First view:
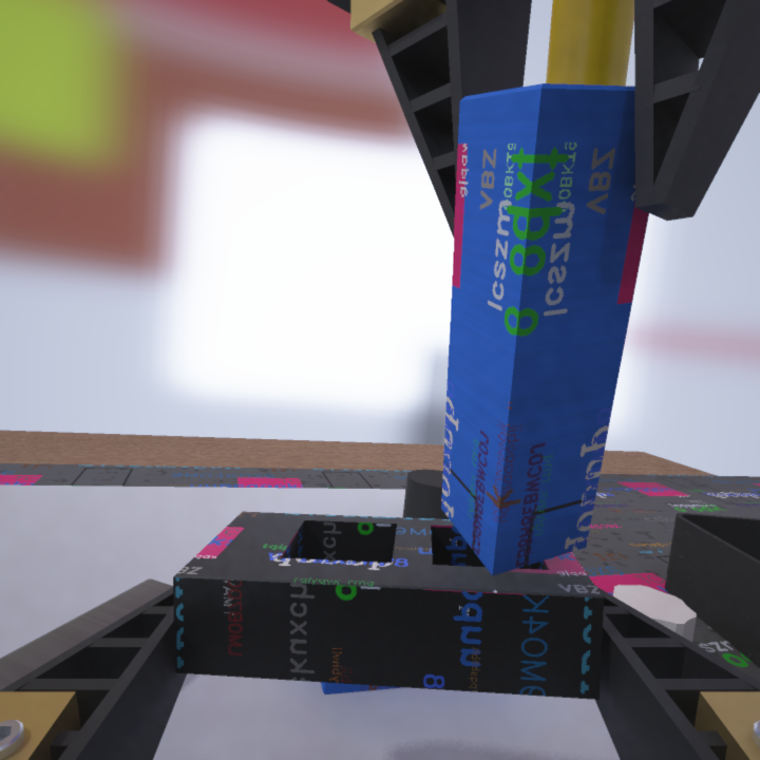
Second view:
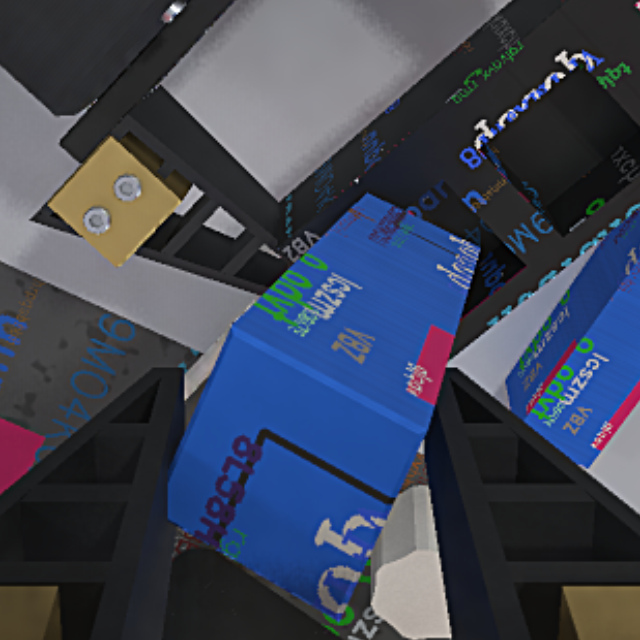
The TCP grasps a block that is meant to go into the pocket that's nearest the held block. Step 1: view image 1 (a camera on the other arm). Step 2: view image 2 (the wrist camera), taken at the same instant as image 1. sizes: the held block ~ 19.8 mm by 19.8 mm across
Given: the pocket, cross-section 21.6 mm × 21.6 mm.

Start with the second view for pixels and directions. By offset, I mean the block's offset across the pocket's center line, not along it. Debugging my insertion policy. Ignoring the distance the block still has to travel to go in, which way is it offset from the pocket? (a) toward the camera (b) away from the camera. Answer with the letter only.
a
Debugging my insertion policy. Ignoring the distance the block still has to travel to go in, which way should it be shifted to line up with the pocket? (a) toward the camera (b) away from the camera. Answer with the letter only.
b
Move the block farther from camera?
Yes
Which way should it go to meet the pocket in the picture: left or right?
Right
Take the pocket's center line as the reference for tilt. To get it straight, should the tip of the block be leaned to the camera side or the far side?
Lean it 17° to the camera side.
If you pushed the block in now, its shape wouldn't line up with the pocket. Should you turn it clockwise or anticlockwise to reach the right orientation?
Turn it clockwise.
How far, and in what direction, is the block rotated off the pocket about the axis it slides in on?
25 degrees counterclockwise
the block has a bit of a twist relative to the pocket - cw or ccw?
ccw
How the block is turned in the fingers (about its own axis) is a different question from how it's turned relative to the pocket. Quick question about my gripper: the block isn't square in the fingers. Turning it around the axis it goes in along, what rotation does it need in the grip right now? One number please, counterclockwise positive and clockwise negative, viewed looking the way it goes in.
24°
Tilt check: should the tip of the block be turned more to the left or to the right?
left
